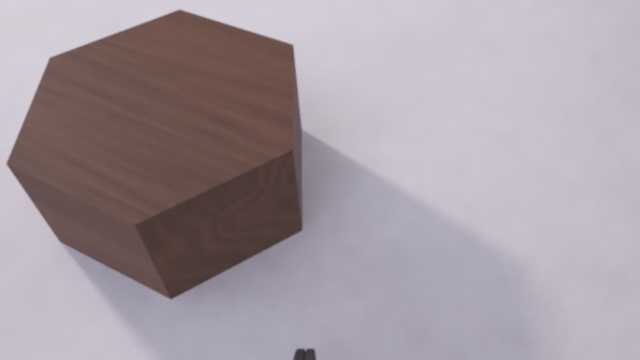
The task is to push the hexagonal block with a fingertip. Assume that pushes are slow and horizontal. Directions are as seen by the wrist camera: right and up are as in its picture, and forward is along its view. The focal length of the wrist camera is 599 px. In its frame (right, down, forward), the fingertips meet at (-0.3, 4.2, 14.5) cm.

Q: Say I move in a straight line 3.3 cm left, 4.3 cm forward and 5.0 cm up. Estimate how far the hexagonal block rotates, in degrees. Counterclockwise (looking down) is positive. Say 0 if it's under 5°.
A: 10

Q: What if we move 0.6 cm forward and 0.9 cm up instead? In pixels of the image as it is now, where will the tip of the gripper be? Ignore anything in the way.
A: (307, 314)

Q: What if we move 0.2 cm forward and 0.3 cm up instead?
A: (306, 342)
